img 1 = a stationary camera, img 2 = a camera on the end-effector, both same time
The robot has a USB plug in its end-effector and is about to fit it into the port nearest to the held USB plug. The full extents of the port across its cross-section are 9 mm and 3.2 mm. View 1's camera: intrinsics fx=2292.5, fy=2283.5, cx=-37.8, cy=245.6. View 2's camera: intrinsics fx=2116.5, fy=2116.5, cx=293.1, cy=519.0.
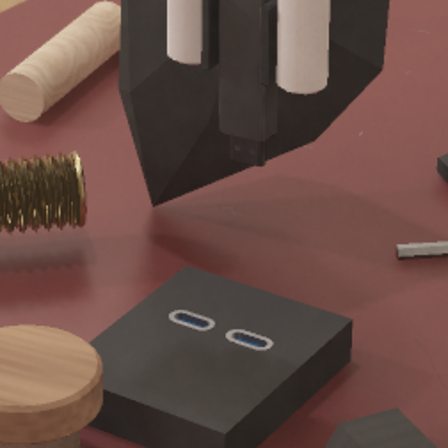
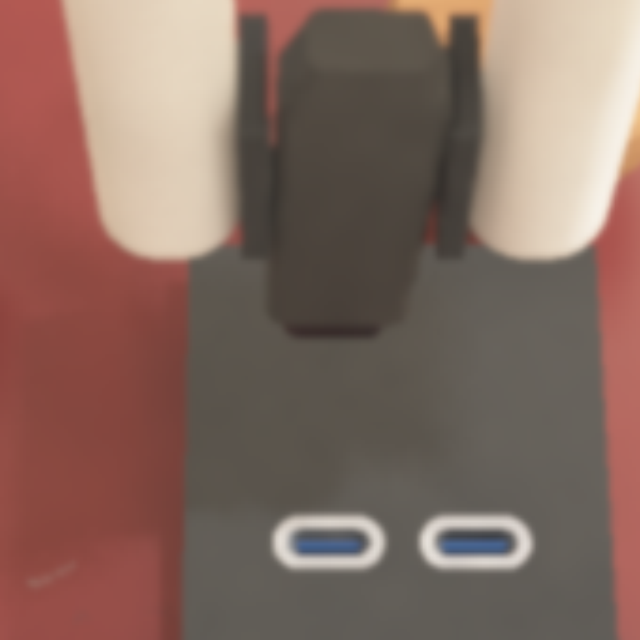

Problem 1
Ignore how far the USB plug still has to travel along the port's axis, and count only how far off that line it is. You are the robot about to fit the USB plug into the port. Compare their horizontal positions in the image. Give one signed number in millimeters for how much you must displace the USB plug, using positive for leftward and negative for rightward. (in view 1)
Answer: -0.9 mm
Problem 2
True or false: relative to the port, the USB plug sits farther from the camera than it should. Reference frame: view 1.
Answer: False
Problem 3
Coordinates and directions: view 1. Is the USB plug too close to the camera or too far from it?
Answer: Too close
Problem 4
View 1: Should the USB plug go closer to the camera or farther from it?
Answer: Farther
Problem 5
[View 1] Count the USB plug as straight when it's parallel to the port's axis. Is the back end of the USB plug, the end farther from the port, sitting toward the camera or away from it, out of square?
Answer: Away from it
